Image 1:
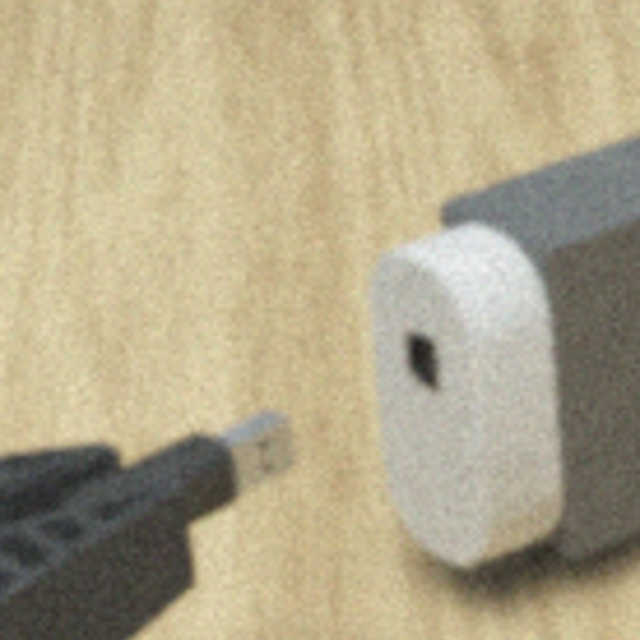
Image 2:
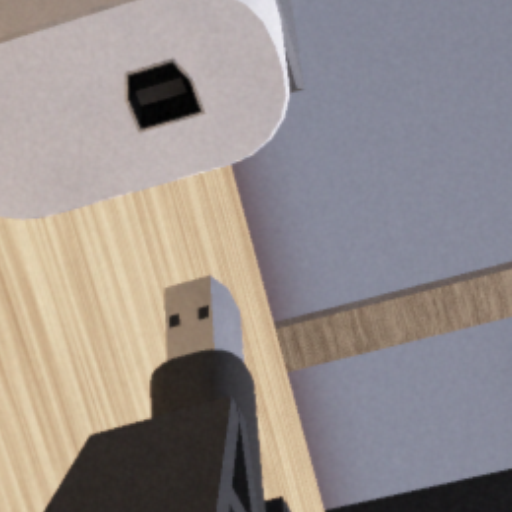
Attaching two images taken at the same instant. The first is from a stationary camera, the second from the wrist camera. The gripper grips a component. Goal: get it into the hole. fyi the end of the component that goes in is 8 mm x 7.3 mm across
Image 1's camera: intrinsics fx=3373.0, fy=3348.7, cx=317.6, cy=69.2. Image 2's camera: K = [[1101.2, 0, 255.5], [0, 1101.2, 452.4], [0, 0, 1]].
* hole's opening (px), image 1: (422, 359)
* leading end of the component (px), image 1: (278, 435)
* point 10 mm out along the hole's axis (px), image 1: (368, 380)
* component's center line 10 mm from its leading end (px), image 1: (226, 461)
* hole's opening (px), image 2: (160, 95)
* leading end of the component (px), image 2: (198, 299)
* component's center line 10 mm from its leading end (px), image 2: (201, 365)
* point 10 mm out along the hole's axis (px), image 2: (160, 136)
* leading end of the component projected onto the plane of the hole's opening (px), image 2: (195, 148)
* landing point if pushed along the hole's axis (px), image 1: (457, 367)
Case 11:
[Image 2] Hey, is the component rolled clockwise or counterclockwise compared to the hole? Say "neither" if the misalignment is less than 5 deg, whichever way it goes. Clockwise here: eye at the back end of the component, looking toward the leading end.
neither
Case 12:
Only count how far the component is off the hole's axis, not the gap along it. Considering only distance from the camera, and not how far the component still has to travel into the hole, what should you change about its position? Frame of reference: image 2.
Move it closer to the camera
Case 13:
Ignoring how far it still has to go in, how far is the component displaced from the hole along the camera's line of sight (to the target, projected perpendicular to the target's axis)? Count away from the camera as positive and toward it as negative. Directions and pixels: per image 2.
+8.0 mm
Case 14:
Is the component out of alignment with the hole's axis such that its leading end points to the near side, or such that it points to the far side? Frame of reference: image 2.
near side
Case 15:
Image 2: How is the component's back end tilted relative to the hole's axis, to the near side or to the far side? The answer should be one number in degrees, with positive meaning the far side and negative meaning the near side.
7.7
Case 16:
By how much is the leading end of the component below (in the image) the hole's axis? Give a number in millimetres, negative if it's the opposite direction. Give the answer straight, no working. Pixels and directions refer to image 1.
2.9
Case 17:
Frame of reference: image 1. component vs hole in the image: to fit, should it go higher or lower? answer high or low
high
